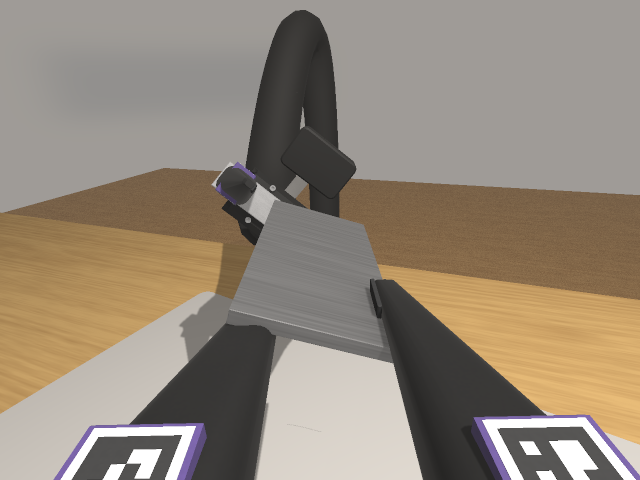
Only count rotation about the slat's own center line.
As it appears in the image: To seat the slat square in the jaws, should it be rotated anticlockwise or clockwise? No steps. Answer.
anticlockwise
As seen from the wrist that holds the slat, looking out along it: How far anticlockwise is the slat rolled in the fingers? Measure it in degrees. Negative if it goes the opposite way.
-18.1
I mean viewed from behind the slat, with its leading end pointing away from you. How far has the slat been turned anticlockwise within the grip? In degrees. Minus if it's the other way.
-18.1
